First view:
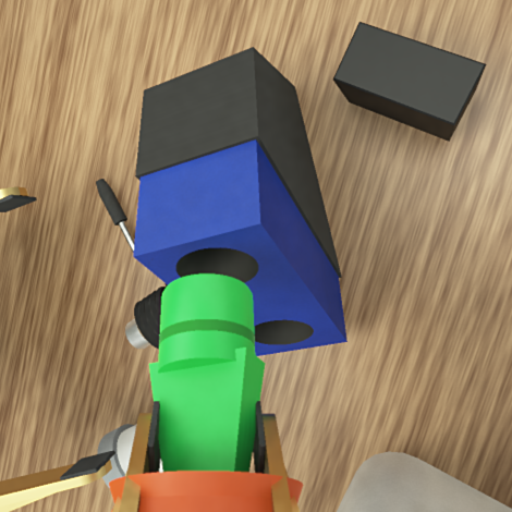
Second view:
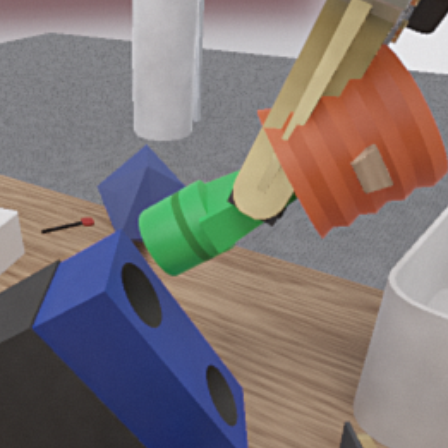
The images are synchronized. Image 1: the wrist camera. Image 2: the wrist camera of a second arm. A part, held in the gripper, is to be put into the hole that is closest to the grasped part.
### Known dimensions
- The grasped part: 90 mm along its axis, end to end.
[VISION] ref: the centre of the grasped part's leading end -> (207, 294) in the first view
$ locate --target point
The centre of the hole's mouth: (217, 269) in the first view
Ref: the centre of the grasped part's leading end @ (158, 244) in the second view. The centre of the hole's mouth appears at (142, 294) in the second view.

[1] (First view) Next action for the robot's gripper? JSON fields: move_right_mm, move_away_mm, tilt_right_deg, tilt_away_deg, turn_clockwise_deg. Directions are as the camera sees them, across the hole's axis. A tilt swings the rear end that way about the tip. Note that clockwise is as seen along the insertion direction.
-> {"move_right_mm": 3.0, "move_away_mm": 13.6, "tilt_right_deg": 0, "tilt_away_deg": 0, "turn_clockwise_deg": 0}
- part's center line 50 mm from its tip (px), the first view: (206, 481)
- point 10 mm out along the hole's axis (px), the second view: (164, 283)
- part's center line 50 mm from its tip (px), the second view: (287, 176)
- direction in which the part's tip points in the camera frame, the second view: [-0.83, 0.42, 0.36]
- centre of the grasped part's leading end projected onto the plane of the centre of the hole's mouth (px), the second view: (122, 263)
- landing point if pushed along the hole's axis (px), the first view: (207, 247)
